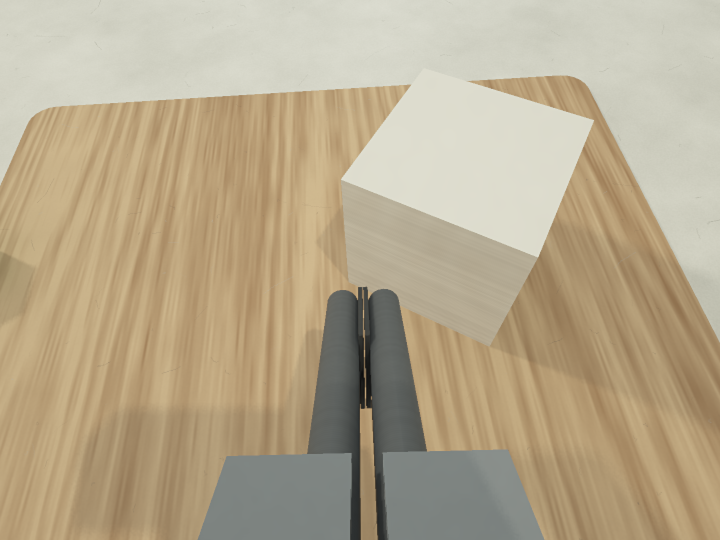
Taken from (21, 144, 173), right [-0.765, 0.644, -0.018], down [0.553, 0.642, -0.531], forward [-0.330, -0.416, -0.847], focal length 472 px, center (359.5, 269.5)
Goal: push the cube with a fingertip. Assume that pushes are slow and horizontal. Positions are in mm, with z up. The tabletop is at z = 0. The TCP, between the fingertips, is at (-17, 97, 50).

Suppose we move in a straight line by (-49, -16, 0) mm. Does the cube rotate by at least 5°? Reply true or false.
false
